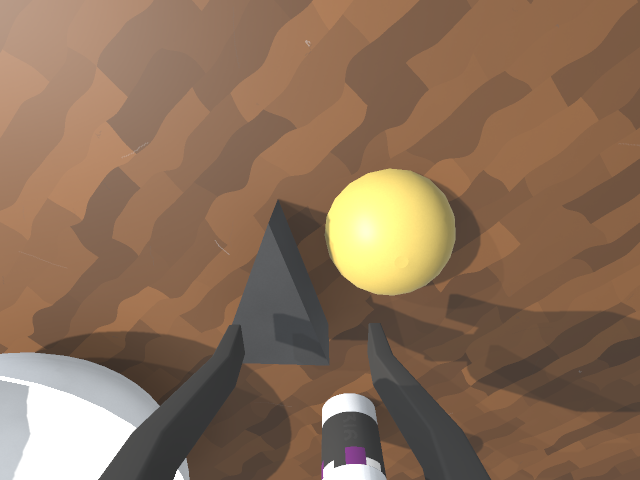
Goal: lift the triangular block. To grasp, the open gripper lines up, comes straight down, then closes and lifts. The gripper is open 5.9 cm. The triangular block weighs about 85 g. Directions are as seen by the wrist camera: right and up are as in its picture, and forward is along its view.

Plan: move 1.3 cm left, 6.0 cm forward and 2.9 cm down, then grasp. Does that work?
No.

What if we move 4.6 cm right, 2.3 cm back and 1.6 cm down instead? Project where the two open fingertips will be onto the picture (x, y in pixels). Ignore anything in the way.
(344, 396) and (491, 395)

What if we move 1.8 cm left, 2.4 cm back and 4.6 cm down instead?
(183, 472) and (330, 471)

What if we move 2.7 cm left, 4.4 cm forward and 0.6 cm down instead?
(215, 328) and (312, 327)
